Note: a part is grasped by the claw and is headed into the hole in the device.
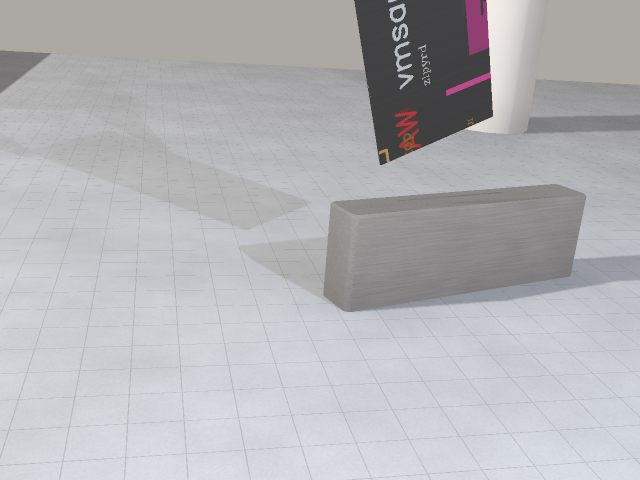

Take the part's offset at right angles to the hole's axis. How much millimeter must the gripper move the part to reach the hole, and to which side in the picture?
8.1 mm to the right

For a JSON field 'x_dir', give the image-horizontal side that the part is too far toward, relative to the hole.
left

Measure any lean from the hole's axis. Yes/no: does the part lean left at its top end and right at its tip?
yes

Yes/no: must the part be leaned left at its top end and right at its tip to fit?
no

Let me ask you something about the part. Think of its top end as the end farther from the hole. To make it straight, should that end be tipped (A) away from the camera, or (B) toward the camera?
A

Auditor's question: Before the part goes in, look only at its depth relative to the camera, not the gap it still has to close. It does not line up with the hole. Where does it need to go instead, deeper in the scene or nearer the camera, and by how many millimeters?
Deeper in the scene, 10.7 mm

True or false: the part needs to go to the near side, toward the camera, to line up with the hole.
False

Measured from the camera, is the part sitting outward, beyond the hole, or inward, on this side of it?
Inward
